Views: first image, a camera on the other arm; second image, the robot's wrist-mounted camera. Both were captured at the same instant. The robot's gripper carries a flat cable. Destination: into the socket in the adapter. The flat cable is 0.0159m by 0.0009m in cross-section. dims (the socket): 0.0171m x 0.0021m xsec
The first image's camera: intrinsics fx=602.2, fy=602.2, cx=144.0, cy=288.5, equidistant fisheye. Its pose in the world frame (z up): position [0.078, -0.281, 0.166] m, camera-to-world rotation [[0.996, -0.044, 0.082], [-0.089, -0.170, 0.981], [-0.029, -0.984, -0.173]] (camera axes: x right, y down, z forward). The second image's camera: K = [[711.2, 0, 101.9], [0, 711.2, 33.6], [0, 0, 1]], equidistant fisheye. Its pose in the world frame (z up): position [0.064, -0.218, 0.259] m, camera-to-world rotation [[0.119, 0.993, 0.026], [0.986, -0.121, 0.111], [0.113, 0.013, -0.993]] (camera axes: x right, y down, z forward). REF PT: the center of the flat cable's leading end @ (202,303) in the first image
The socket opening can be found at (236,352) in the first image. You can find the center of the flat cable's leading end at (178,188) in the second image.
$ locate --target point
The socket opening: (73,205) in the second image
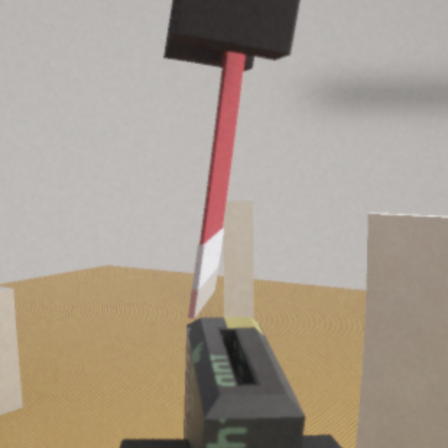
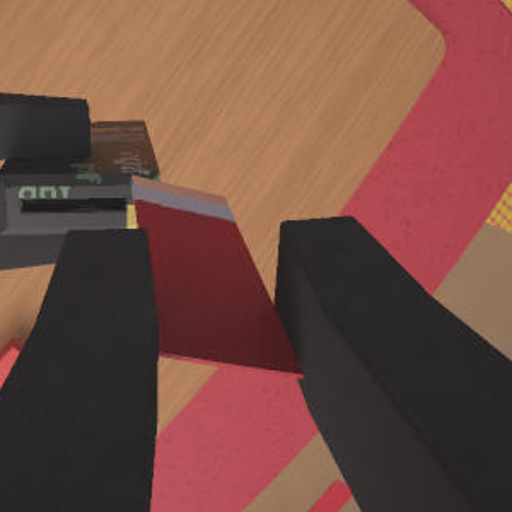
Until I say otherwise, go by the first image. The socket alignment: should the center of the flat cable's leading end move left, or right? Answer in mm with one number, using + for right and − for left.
4.7

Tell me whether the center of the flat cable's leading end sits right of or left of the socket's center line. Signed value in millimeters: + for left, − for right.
4.7

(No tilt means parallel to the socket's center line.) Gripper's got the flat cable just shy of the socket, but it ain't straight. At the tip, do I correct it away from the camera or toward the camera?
Away

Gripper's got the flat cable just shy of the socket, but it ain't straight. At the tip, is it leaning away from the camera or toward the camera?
Toward

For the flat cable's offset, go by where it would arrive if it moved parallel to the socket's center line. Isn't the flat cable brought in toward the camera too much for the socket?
No

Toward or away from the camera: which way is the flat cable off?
Away from the camera

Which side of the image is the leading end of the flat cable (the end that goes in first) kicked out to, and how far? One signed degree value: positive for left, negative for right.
6°

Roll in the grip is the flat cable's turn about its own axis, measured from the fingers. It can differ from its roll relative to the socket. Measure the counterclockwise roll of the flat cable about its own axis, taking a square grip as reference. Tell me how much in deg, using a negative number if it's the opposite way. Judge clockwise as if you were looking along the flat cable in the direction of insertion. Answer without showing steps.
-17

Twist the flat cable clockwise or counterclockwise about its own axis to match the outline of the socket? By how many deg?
Counterclockwise, 17°

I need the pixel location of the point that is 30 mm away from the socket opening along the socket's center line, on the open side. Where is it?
(245,93)

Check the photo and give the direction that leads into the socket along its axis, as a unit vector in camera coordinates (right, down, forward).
[0.00, 0.96, 0.29]

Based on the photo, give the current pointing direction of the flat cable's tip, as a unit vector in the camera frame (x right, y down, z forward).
[-0.11, 0.96, 0.27]

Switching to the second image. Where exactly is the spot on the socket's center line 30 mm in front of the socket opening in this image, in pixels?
(62,273)

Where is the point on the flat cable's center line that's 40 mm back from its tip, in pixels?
(217,317)

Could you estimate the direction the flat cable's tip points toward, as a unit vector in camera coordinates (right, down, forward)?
[-0.01, -0.16, 0.99]

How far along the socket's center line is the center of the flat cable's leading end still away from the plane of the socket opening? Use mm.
0.6 mm

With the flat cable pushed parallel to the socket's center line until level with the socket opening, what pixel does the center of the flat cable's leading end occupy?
(177,187)

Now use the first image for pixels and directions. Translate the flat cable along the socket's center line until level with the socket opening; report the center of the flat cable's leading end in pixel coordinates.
(202,306)

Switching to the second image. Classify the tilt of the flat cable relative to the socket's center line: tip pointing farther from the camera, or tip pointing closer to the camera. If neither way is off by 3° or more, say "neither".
Closer

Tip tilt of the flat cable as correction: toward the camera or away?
As correction, the tip should be tilted 6° away from the camera.
